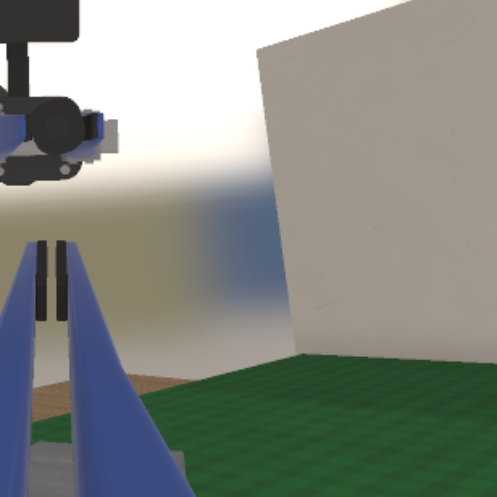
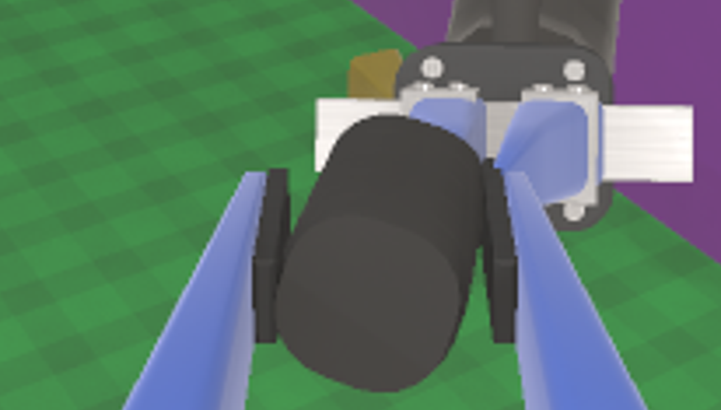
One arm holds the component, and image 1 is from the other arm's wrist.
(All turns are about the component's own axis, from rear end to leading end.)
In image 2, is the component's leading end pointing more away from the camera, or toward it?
Away
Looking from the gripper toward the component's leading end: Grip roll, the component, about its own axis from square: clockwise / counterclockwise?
Clockwise
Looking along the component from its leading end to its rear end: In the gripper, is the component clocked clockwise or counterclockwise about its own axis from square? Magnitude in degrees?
Counterclockwise, 18 deg
